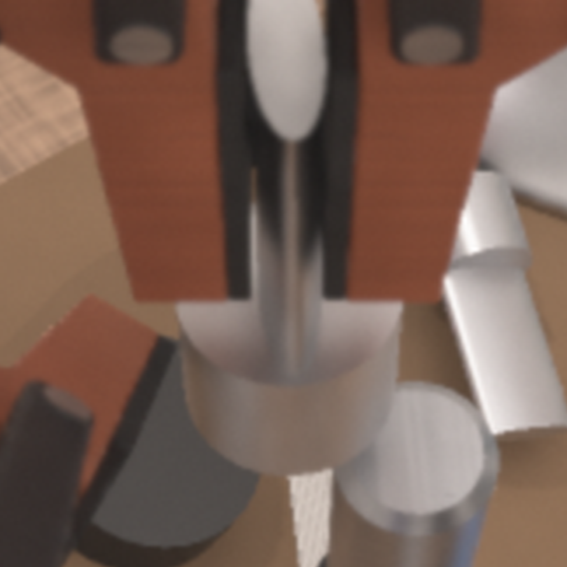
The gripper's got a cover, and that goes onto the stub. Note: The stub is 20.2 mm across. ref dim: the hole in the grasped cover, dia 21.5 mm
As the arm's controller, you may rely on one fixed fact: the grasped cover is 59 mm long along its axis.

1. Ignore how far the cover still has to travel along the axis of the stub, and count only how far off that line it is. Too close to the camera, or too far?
Too far.
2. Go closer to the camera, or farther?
Closer.
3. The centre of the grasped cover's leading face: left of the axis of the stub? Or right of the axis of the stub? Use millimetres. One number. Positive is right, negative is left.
-15.7
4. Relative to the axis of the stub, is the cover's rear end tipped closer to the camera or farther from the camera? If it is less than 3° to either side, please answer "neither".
farther
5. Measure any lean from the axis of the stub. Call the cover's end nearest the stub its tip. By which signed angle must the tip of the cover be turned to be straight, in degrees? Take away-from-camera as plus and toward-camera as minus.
+6°
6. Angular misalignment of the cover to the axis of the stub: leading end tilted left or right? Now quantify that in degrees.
right, 1°
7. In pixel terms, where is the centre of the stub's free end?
(416, 450)
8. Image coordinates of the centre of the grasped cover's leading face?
(289, 383)
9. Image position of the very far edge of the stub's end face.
(420, 389)
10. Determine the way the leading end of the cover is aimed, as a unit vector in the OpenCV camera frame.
[0.01, 0.61, 0.79]
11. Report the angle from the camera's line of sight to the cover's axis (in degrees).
31°
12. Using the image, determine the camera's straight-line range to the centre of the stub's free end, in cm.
21.5 cm
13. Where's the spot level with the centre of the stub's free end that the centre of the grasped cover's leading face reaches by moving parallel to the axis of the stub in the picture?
(289, 413)
